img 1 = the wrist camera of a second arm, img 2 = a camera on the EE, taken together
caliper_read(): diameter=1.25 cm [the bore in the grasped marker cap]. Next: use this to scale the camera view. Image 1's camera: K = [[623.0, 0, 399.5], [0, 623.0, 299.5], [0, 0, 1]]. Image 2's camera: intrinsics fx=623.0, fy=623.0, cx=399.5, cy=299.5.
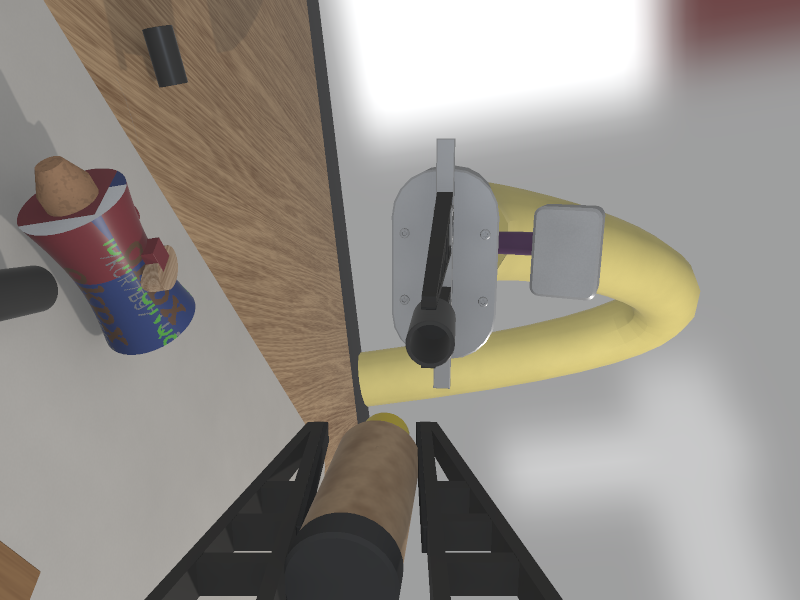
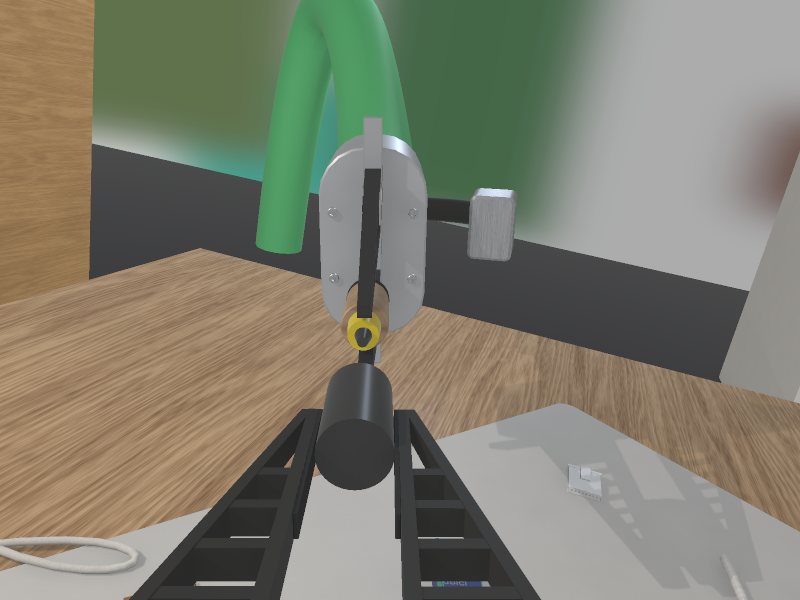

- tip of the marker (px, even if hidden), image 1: (389, 421)
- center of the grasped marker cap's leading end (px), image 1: (429, 344)
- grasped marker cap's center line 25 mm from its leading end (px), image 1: (433, 321)
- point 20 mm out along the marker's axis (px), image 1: (399, 388)
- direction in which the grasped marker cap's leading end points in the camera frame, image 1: [-0.10, 0.25, -0.96]
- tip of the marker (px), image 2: (362, 342)
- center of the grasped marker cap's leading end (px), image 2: (359, 392)
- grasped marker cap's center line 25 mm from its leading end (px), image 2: (355, 445)
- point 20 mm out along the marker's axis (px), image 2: (359, 364)
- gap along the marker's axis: 5.30 cm
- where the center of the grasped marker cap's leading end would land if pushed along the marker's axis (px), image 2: (367, 325)
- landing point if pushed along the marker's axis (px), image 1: (414, 416)
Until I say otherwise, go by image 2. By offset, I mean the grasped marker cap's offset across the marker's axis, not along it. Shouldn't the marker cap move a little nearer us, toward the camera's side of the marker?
No
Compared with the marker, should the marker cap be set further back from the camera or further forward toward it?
Further back
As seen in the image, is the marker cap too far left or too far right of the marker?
Too far right
